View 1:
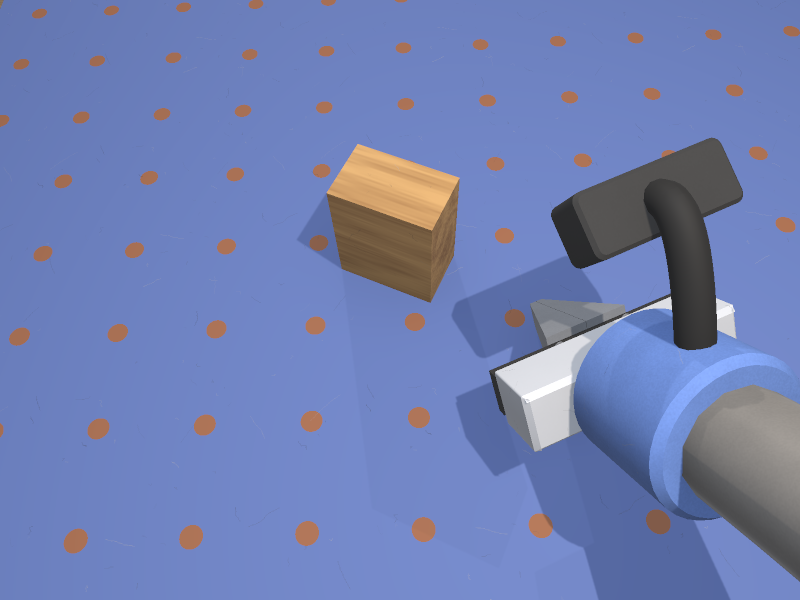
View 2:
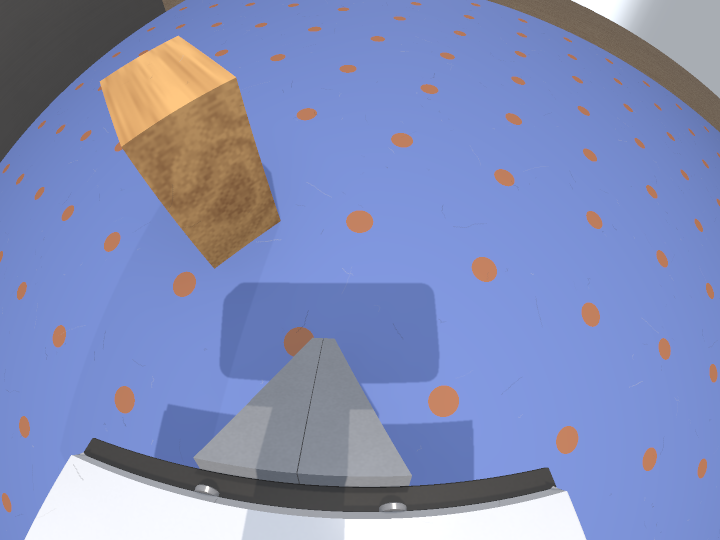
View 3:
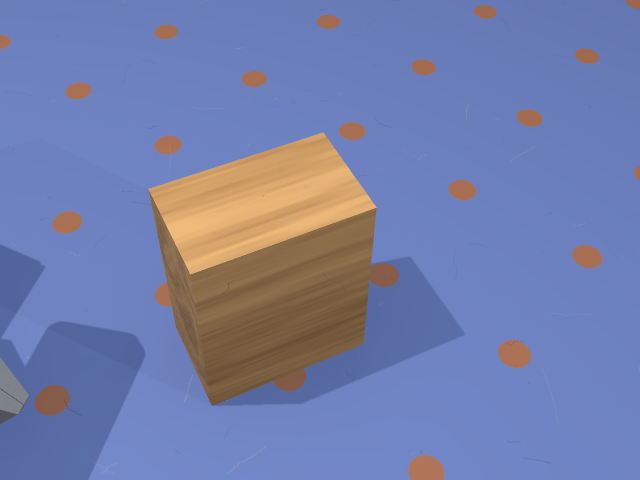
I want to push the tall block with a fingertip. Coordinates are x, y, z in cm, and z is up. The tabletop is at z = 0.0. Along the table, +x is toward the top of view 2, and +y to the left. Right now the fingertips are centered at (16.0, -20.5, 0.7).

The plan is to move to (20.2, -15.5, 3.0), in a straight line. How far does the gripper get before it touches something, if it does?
About 5.5 cm
